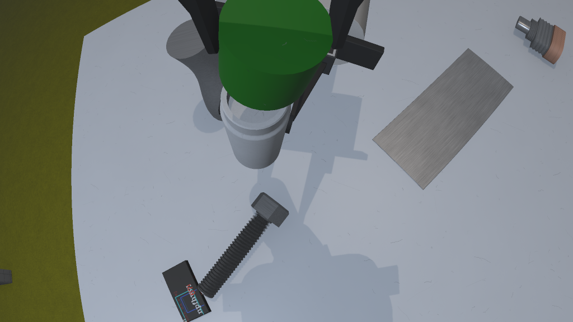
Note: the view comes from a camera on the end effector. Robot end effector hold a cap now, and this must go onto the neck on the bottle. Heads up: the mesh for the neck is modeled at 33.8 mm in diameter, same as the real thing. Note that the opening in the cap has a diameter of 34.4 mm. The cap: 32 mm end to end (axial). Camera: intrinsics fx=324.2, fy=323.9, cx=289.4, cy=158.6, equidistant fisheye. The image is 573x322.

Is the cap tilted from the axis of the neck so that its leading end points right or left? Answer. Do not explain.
Left
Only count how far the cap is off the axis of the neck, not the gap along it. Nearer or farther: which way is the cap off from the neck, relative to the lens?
Farther
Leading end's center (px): (264, 68)
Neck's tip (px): (255, 96)
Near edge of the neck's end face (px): (254, 128)
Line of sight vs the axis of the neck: 23°
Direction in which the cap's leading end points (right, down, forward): [-0.20, 0.20, 0.96]
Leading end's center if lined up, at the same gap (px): (254, 70)
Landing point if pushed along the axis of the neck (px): (263, 94)
